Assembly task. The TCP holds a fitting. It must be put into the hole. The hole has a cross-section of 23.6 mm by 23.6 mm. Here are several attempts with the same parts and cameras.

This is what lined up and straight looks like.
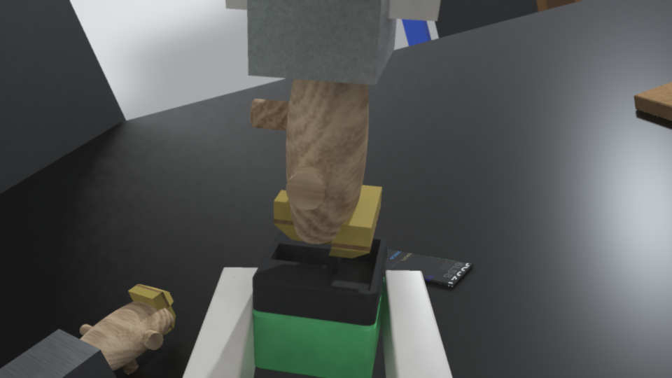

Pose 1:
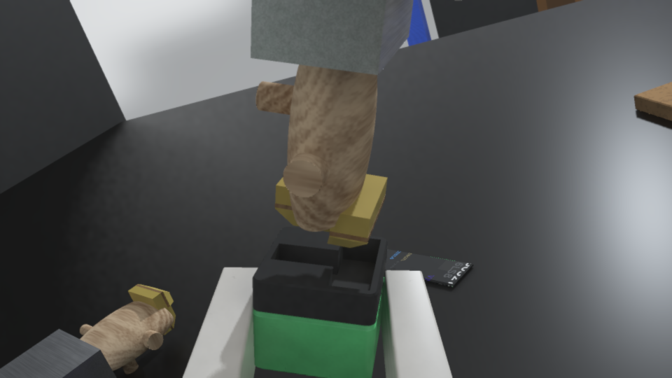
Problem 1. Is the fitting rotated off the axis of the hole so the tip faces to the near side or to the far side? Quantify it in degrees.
Far side, 2 degrees
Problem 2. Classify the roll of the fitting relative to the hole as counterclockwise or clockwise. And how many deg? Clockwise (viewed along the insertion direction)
Clockwise, 4 degrees
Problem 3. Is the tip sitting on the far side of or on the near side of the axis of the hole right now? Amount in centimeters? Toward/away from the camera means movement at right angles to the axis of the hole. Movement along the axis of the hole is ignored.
Far side, 0.02 cm
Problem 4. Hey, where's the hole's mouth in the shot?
(324, 256)
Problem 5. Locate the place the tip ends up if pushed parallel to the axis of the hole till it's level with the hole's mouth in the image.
(325, 256)
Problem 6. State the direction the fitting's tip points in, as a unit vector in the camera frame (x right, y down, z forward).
[-0.08, 0.91, 0.41]

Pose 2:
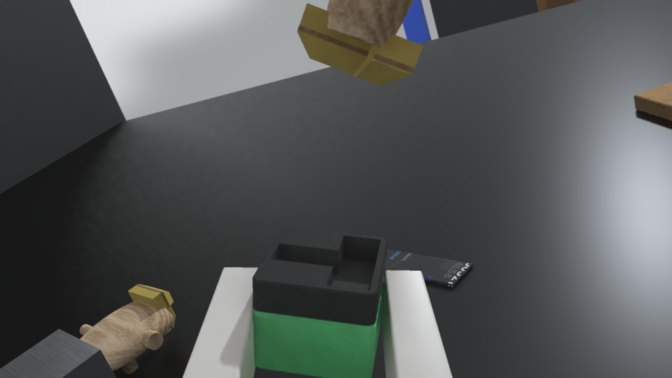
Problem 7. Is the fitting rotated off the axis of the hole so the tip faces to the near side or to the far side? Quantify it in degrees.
Near side, 9 degrees
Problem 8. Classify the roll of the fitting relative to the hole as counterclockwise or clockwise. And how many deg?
Counterclockwise, 13 degrees
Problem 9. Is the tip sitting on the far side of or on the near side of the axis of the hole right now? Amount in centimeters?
Far side, 0.07 cm
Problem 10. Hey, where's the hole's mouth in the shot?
(324, 256)
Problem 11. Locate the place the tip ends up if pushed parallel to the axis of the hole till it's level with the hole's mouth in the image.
(334, 255)
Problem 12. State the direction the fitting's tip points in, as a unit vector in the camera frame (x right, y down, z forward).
[-0.35, 0.91, 0.22]

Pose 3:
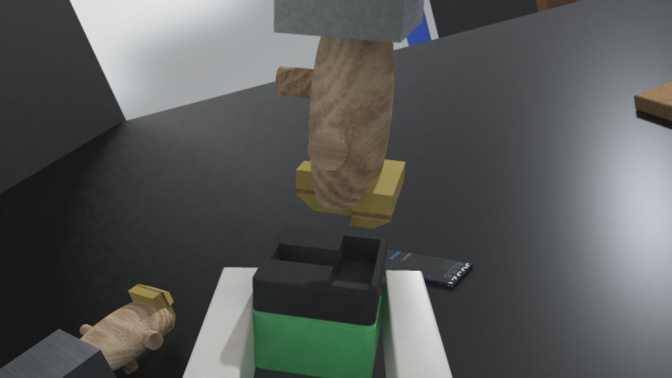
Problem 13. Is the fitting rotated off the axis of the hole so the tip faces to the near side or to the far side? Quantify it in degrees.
Near side, 1 degree
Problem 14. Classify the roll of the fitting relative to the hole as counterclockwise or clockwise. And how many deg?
Clockwise, 3 degrees
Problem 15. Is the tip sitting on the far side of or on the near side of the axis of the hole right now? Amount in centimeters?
Far side, 0.17 cm
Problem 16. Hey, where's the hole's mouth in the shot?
(324, 256)
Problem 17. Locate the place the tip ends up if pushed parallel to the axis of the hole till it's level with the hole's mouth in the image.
(344, 254)
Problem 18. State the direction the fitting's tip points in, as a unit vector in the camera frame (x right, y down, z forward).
[-0.05, 0.93, 0.36]

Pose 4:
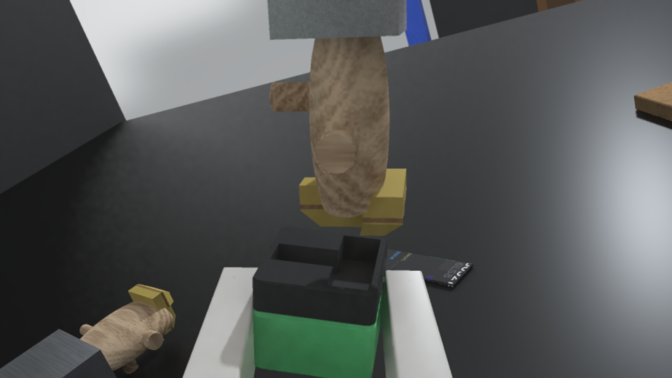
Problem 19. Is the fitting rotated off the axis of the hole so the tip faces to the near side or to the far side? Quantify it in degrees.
Near side, 6 degrees
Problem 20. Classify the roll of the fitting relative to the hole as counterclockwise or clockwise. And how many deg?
Counterclockwise, 1 degree
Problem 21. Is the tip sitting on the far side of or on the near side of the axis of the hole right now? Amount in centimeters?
Near side, 0.19 cm
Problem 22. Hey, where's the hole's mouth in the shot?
(324, 256)
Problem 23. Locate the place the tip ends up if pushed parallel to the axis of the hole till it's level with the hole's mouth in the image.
(351, 262)
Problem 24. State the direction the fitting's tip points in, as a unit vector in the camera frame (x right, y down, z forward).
[0.04, 0.96, 0.28]
